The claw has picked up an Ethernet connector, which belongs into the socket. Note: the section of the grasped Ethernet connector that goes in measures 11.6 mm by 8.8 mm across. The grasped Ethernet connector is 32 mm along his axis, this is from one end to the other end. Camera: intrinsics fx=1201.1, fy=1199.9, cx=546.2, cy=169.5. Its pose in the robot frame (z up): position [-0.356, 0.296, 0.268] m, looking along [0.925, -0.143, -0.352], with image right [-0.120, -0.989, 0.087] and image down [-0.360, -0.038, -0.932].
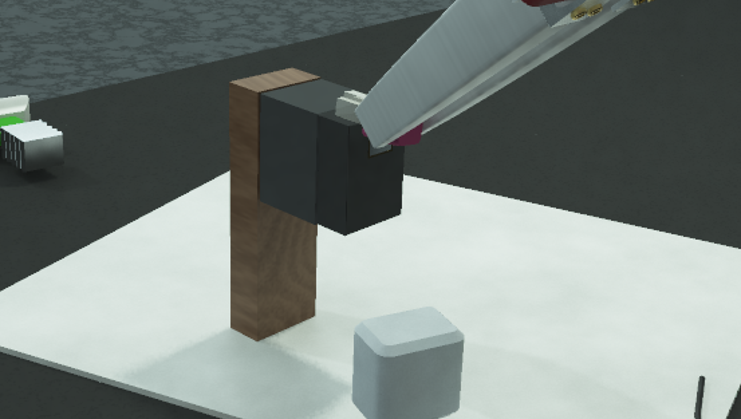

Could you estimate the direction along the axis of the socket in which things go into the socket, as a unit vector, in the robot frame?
[0.69, 0.72, 0.00]
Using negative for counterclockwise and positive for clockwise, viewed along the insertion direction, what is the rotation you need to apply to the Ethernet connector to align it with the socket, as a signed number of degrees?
-7.7°
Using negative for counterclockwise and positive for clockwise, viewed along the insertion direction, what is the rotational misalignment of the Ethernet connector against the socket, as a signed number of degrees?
+7.7°
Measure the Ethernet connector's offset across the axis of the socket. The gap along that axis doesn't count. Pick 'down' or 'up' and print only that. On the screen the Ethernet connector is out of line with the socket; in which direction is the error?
up
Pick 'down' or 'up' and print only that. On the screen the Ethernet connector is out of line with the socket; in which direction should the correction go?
down
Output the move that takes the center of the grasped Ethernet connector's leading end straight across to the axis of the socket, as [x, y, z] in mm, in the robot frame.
[21.4, -20.3, -25.0]
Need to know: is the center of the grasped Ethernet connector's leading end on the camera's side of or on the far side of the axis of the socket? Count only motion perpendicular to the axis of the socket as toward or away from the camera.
camera's side
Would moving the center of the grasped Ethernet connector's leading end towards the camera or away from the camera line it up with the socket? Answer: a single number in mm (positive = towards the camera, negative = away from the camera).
-37
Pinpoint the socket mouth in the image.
(380, 144)
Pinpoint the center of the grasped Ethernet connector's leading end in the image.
(346, 105)
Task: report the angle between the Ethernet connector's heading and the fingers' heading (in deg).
42.1 degrees
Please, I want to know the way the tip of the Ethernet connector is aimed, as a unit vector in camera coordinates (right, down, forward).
[-0.80, -0.28, 0.53]
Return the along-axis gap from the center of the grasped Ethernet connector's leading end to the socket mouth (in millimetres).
10 mm
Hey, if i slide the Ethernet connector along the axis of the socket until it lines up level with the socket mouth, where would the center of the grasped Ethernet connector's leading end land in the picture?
(327, 98)
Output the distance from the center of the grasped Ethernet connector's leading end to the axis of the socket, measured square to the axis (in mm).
39 mm
